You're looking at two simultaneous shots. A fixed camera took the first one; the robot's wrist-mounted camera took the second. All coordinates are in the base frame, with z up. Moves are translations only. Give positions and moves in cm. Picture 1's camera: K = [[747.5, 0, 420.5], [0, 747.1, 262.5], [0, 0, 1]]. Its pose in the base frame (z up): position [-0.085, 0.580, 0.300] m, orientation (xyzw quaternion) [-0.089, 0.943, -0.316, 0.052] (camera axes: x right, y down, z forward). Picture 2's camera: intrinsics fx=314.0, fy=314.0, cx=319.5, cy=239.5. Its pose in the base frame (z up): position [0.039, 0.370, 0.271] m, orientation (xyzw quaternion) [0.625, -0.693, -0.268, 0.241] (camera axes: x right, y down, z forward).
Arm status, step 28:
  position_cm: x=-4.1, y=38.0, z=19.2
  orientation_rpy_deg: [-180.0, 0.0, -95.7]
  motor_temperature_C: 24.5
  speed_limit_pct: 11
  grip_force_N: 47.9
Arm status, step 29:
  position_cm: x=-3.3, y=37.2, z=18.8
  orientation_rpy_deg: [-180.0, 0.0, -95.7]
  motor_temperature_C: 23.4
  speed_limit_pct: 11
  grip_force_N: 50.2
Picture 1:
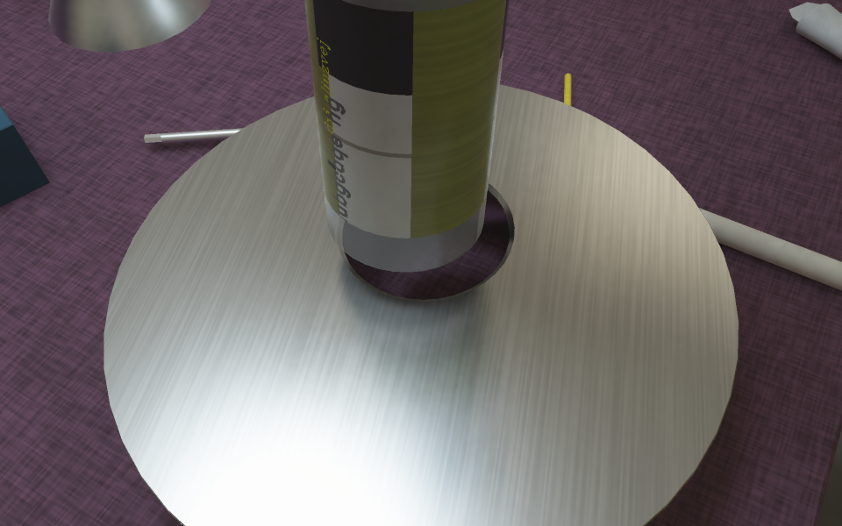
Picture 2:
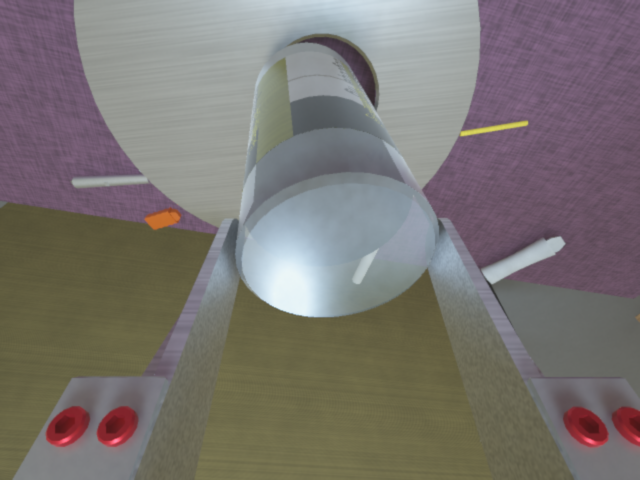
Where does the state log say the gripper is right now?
x=-3.3, y=37.2, z=18.8

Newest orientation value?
[-180.0, 0.0, -95.7]

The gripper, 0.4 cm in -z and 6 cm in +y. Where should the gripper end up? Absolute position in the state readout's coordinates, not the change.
x=-3.3, y=43.2, z=18.4

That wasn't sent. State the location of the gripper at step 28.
x=-4.1, y=38.0, z=19.2

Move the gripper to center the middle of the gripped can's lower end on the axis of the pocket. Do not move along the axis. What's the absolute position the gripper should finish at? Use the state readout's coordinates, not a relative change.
x=-3.9, y=36.3, z=18.8
